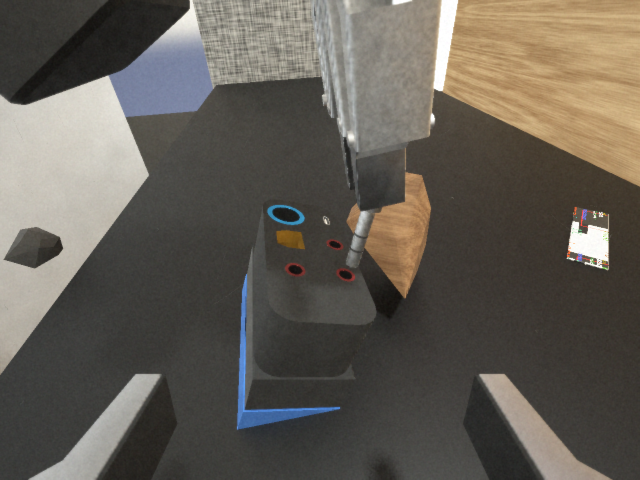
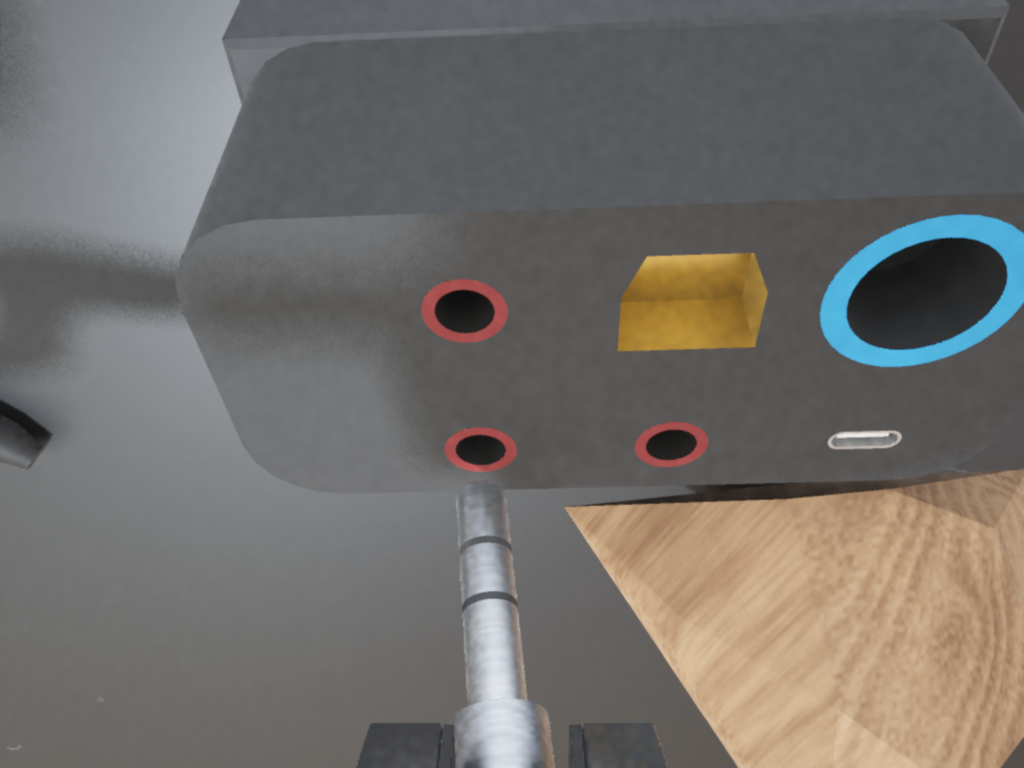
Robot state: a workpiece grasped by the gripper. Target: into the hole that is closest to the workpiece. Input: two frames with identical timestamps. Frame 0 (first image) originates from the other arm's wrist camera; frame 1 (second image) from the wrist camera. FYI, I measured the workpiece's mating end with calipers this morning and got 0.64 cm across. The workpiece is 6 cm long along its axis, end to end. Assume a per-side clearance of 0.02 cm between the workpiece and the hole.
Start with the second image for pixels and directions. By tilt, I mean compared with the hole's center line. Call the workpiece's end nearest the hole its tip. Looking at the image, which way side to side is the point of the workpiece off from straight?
Left

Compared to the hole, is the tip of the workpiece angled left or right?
Left.

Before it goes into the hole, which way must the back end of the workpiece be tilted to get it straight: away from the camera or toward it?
The back end must be tilted 3° away from the camera.

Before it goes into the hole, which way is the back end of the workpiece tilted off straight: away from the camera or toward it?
The back end is tilted 3° toward the camera.

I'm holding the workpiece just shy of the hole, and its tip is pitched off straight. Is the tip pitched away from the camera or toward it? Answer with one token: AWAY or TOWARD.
AWAY

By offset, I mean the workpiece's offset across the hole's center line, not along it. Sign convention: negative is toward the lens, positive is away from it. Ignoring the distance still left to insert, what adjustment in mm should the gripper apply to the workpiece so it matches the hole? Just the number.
-1
